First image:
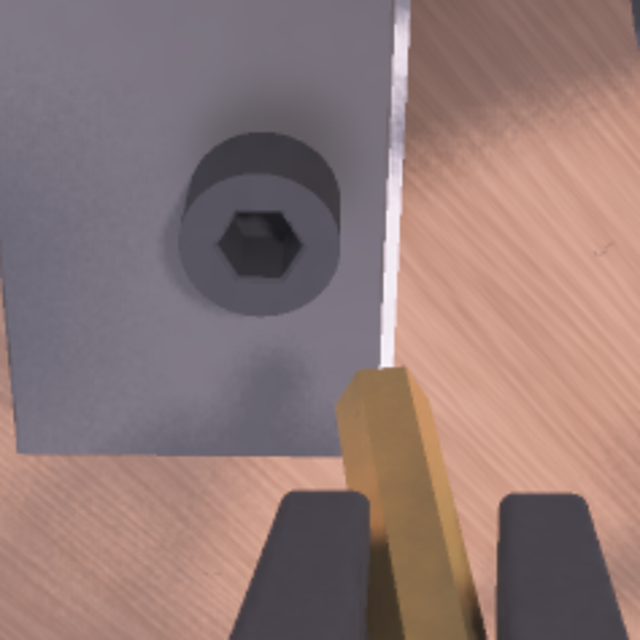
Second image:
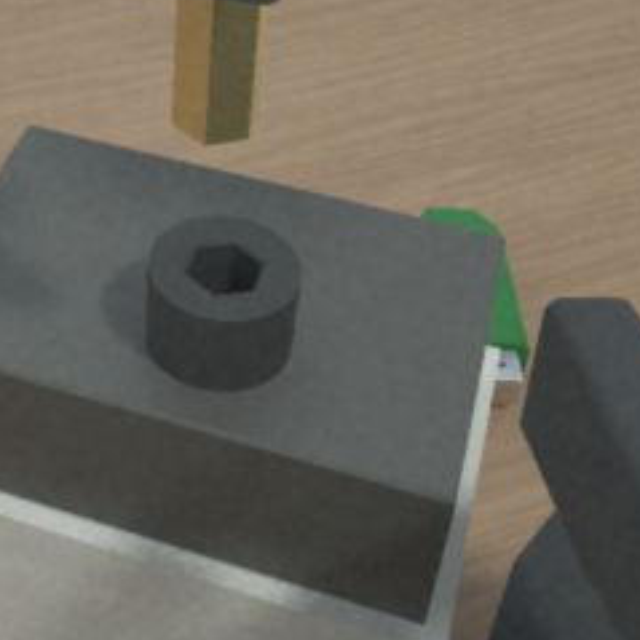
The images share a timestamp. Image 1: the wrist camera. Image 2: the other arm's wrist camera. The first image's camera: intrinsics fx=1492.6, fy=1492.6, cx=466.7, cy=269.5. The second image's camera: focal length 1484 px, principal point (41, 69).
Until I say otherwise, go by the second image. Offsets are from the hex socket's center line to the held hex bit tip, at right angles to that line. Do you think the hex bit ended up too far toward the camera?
Yes

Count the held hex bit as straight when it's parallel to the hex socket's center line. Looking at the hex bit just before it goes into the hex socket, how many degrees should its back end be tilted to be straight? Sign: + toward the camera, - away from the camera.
-5°

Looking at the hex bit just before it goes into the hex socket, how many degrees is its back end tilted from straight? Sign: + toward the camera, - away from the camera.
+5°

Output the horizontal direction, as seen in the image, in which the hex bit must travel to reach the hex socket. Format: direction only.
right

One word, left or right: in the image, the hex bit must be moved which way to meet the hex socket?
right
